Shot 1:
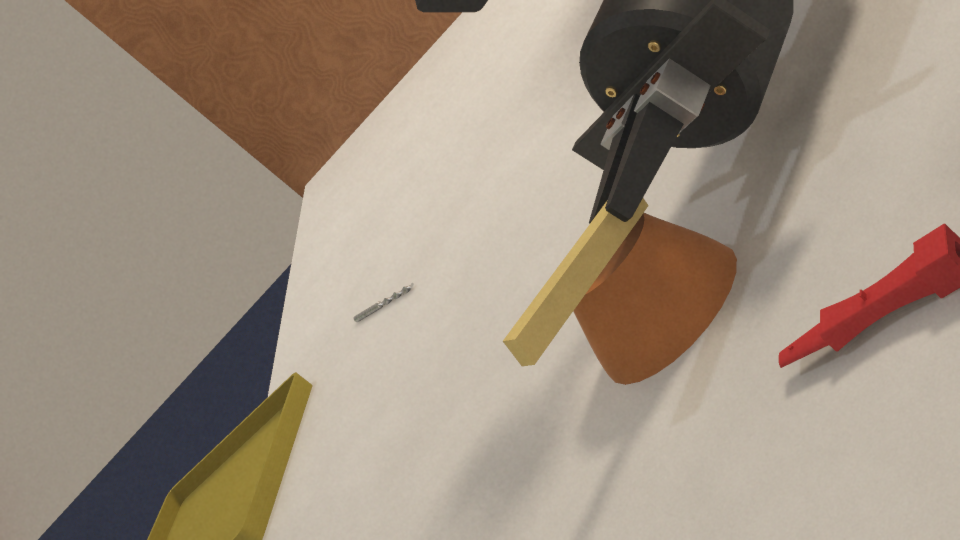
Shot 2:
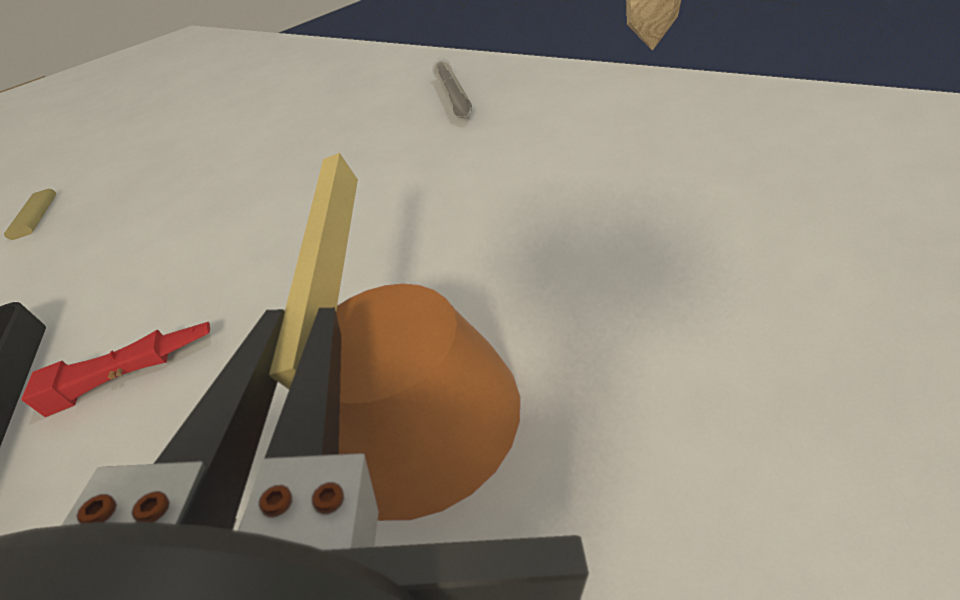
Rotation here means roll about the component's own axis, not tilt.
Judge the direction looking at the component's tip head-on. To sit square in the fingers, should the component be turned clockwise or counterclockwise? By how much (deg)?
20.9° counterclockwise

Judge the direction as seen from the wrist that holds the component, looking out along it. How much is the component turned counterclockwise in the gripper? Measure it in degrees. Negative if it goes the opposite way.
+20.9

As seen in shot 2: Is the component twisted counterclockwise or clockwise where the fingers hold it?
counterclockwise

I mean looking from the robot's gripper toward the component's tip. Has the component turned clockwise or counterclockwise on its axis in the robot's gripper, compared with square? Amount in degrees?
20.9° counterclockwise
